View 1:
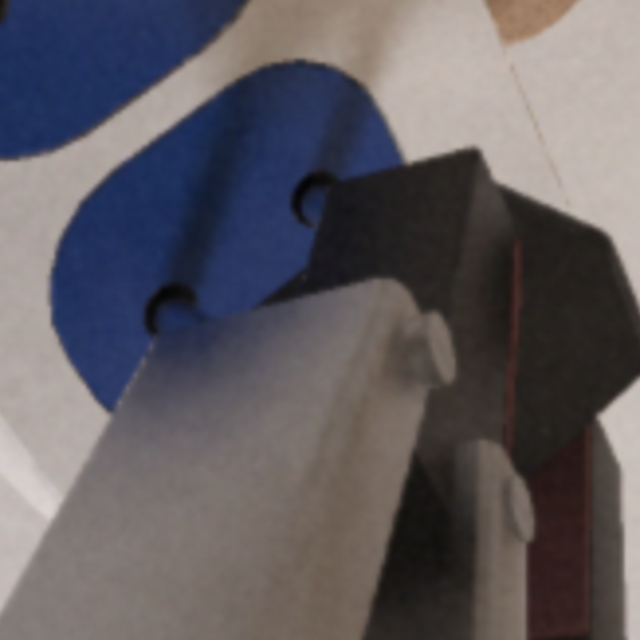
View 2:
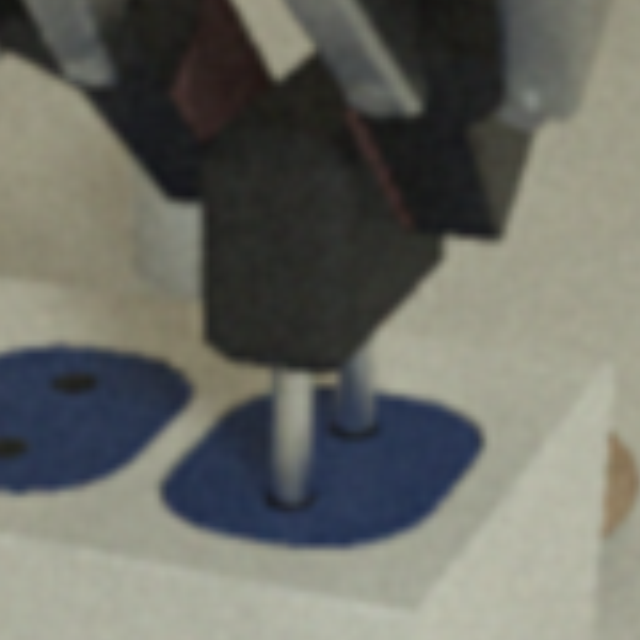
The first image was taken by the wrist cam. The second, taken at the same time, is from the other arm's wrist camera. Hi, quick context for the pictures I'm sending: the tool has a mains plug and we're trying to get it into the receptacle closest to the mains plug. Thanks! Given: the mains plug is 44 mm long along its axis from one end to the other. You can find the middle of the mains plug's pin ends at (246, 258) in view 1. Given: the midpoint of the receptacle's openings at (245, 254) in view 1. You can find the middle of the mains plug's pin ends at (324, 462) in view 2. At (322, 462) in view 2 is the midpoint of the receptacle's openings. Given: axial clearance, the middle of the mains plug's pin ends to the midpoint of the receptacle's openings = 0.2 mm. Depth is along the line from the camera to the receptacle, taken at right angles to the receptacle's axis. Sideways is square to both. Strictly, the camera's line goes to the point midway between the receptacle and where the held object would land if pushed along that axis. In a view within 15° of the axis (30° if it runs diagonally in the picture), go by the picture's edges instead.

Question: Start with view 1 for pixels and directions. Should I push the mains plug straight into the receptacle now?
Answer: Yes. It's lined up and straight, so slide it straight in.
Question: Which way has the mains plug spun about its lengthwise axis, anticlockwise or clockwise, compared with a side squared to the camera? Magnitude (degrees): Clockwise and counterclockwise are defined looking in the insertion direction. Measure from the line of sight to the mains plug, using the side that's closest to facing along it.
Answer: Clockwise, 24.3 degrees
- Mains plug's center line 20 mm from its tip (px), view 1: (354, 324)
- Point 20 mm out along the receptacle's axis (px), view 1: (354, 320)
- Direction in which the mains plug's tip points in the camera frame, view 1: [-0.61, -0.34, 0.72]
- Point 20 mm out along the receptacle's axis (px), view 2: (324, 301)
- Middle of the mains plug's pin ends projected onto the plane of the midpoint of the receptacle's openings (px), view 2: (324, 463)
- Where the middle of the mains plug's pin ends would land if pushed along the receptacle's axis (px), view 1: (245, 257)
